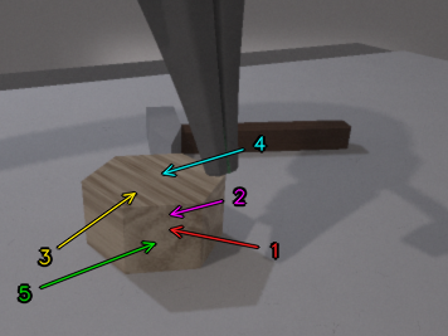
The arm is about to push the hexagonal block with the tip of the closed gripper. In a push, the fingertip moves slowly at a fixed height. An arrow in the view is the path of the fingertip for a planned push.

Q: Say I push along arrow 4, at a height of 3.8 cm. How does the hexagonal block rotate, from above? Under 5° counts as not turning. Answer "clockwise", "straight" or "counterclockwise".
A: counterclockwise
